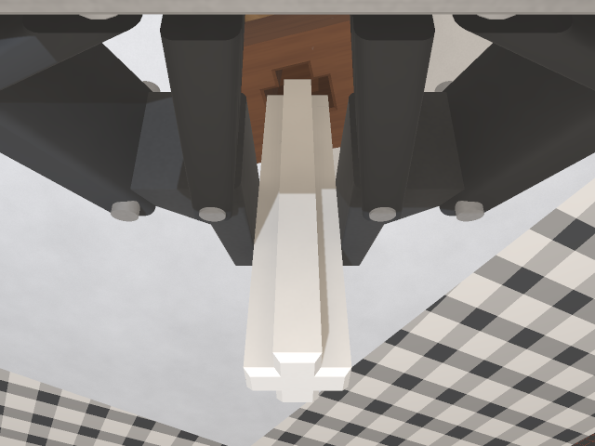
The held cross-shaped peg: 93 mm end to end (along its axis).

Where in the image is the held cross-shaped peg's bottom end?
[297, 104]
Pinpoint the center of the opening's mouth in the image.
[299, 99]
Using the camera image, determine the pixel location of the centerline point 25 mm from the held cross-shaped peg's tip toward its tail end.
[297, 152]
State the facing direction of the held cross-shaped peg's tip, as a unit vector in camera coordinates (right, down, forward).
[0.00, -0.73, 0.69]
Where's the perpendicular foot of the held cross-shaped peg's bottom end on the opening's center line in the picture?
[298, 106]
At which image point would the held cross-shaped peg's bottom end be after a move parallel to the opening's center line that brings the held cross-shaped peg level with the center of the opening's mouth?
[298, 97]
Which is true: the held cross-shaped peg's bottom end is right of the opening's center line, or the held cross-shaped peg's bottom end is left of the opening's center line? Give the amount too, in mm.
0.4 mm left
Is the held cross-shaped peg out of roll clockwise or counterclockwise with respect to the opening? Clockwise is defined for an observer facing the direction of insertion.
clockwise
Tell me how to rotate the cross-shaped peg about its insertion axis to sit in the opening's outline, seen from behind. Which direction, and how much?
Counterclockwise, 14 degrees
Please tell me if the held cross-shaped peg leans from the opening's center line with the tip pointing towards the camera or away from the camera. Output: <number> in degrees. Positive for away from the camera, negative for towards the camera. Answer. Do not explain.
-9
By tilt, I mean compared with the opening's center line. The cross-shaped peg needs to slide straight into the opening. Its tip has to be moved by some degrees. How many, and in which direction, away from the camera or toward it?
9 degrees, away from the camera.
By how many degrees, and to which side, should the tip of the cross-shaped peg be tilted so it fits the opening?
3° to the right
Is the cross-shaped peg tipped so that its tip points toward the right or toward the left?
Its tip points toward the left.
